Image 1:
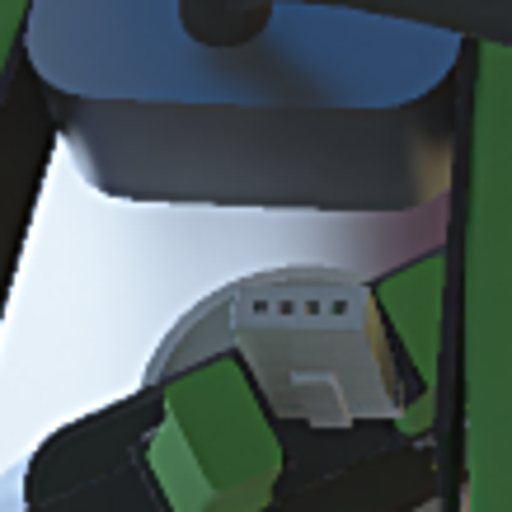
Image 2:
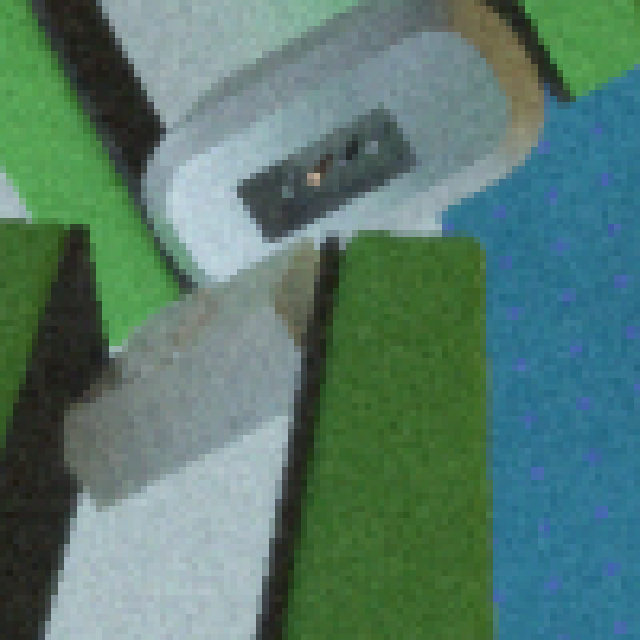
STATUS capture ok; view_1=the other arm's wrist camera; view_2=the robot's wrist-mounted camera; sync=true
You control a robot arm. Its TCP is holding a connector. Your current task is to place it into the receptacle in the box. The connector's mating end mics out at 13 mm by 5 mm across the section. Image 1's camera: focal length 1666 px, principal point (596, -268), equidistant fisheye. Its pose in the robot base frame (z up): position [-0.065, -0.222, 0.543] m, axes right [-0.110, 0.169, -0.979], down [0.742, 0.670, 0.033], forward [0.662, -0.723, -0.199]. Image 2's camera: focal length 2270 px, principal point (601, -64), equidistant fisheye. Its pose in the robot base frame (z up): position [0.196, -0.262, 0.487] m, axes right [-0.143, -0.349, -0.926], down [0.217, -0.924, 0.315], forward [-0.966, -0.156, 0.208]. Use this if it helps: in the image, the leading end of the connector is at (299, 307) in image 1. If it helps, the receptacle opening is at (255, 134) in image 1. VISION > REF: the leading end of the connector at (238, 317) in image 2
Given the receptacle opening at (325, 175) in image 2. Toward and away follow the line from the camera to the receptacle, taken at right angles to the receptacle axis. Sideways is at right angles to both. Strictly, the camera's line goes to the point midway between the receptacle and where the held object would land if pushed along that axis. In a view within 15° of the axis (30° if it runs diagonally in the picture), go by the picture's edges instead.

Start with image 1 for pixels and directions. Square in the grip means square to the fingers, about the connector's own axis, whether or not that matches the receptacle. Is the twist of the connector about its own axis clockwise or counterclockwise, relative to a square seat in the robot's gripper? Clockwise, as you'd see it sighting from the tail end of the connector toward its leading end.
counterclockwise
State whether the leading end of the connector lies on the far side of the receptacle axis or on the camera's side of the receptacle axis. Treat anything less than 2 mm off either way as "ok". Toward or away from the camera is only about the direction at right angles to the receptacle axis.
ok
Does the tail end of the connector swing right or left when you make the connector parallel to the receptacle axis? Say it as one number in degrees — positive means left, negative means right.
3.5
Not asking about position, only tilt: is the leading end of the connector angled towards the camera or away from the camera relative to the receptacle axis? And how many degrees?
away, 3.7°
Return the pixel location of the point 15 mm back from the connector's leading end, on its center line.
(329, 381)
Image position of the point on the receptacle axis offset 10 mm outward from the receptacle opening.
(272, 199)
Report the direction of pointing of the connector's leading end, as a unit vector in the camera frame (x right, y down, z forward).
[-0.06, -0.76, -0.64]
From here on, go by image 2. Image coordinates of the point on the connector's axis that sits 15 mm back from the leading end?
(192, 394)
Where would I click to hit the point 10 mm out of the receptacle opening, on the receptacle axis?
(300, 218)
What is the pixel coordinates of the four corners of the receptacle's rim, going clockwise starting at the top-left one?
(231, 186), (384, 102), (421, 164), (269, 246)
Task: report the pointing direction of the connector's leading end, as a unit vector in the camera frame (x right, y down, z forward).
[0.01, -0.11, 0.99]
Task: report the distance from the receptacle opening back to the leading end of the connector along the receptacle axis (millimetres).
29.5 mm
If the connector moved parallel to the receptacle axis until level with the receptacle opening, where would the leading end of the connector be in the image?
(324, 176)
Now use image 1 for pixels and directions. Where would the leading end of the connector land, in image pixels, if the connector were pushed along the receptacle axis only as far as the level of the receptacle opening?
(254, 133)
